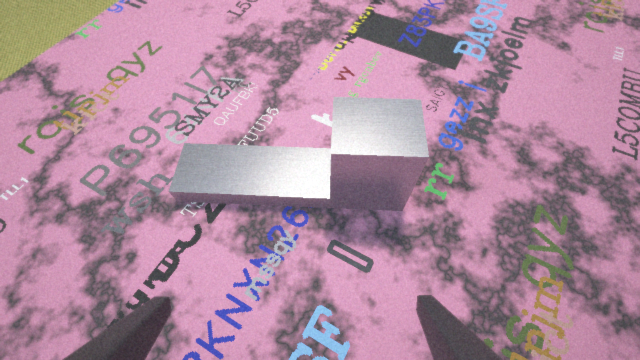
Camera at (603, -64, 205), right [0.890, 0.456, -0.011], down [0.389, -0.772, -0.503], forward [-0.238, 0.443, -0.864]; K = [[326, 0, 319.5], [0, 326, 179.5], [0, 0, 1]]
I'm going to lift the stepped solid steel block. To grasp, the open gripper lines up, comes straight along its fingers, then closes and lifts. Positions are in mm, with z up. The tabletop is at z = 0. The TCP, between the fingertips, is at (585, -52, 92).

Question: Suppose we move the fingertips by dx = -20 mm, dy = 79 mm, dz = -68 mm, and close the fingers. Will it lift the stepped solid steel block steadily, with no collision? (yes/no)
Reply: no

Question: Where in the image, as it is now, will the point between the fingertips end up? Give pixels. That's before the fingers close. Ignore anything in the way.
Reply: (336, 189)

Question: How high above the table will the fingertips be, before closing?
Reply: 24 mm

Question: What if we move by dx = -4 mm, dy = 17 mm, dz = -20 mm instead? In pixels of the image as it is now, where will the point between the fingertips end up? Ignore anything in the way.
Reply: (308, 267)

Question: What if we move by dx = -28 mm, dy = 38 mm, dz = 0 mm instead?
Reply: (279, 181)
